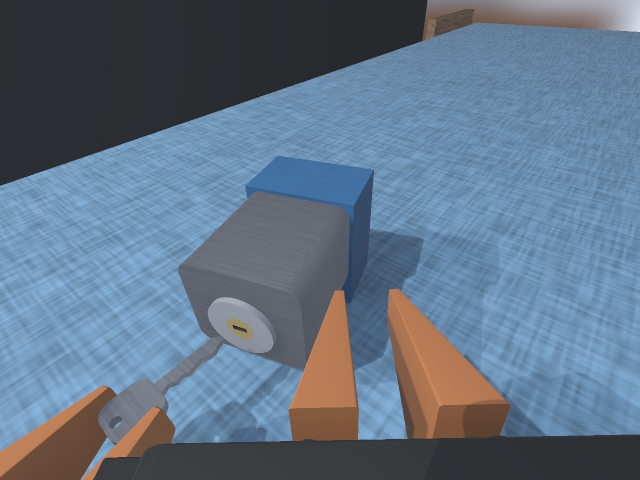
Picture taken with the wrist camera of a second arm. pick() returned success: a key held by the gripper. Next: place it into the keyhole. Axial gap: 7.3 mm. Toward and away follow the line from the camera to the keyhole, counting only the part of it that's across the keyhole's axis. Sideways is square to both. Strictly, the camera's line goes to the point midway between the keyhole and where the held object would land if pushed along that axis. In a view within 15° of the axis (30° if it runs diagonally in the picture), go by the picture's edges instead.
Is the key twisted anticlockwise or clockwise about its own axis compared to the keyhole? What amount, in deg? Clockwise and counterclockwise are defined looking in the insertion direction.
Hard to tell from this view: probably between 3.0° clockwise and 26.0° anticlockwise. A closer look or another angle would help.

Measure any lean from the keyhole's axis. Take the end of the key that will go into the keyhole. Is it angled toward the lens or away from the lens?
Toward the lens

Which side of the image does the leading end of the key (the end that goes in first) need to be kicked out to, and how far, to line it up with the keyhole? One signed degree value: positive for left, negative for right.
16.2°

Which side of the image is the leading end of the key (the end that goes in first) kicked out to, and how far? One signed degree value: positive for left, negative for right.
-16.2°
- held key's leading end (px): [222, 339]
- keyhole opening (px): [239, 328]
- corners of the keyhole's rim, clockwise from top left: [232, 324], [246, 329], [247, 333], [233, 328]
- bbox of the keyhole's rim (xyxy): [232, 324, 247, 333]
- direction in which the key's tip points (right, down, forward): [0.64, -0.49, 0.59]
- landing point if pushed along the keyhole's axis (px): [232, 325]
